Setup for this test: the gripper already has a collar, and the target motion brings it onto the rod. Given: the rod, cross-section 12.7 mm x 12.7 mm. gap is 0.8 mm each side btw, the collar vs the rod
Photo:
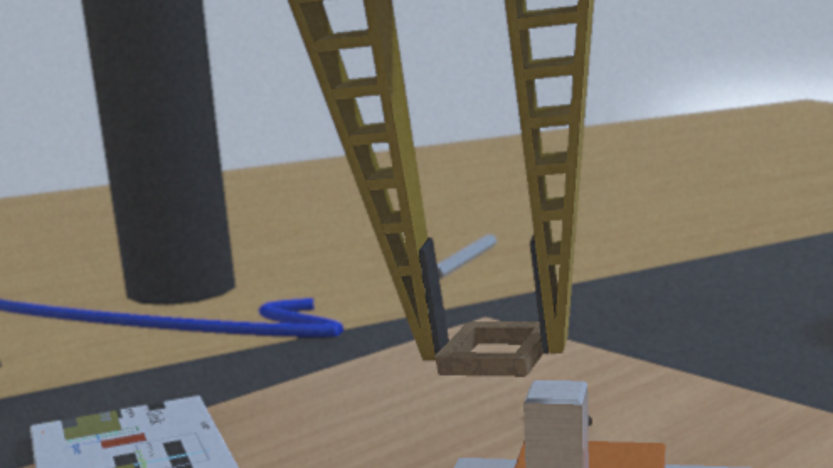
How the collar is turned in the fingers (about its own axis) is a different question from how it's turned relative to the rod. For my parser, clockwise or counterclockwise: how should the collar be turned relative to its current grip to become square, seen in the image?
counterclockwise
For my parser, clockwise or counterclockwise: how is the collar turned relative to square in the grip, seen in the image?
clockwise
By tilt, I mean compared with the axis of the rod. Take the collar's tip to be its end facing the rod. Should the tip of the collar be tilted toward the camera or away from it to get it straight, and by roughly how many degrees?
Toward the camera, 3°
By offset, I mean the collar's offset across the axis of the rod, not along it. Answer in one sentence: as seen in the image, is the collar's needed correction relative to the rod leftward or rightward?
Its needed correction is rightward.
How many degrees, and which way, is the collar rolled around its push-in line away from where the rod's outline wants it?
10° clockwise.
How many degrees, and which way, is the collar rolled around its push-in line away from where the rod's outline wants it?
10° clockwise.
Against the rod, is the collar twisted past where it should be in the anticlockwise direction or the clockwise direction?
clockwise
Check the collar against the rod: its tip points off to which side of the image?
Right
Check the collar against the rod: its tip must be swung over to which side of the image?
Left
